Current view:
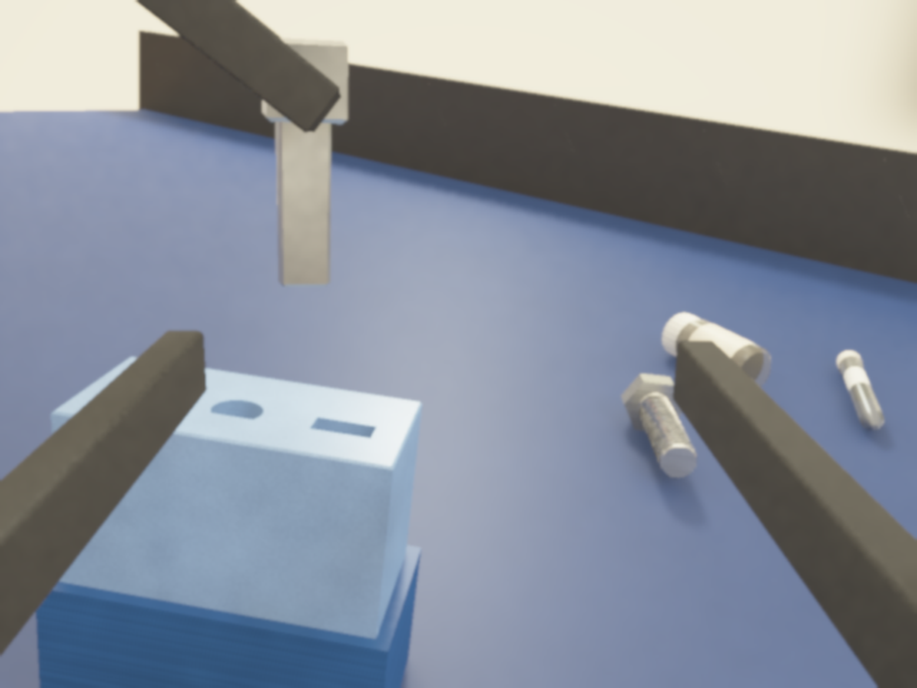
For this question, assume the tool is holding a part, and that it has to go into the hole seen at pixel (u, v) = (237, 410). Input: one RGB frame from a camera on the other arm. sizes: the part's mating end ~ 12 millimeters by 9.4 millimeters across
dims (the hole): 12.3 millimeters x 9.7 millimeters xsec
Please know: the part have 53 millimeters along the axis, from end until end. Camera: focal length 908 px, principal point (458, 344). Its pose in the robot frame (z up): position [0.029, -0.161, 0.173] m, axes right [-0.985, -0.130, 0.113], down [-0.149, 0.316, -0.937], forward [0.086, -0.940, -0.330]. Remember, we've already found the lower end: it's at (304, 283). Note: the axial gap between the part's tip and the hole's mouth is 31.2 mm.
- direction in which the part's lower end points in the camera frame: [-0.05, 0.95, 0.30]
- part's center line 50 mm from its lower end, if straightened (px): (317, 57)
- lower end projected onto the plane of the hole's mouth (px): (297, 407)

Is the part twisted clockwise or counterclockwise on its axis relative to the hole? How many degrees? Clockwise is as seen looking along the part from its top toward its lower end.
counterclockwise, 22 deg

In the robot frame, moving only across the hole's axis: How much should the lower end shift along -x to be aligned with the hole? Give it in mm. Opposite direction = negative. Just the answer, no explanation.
-12.4

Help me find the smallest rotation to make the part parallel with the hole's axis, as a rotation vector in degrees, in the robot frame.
[-1, -4, 0]

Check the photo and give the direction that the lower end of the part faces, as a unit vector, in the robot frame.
[-0.07, 0.02, -1.00]

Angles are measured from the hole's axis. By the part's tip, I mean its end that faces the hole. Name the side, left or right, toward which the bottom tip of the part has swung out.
right

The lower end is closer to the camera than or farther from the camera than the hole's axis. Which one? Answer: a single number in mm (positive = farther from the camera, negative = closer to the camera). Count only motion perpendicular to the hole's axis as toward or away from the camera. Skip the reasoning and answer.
2.9

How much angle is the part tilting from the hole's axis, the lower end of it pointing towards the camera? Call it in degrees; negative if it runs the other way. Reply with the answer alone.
3
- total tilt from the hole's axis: 4 deg
